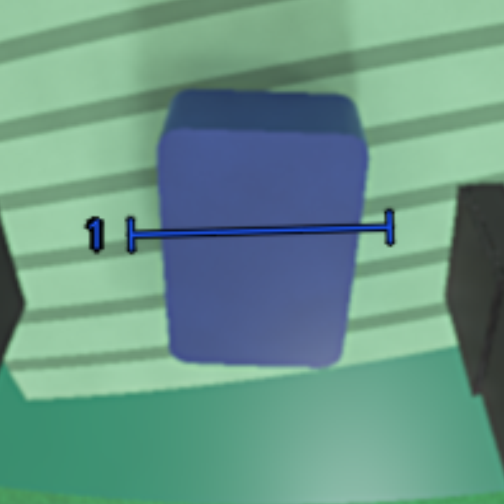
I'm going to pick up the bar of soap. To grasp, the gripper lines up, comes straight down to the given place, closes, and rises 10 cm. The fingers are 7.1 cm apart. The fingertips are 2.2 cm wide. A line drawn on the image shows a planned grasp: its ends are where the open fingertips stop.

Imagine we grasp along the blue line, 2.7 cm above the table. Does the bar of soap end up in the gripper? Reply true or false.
false
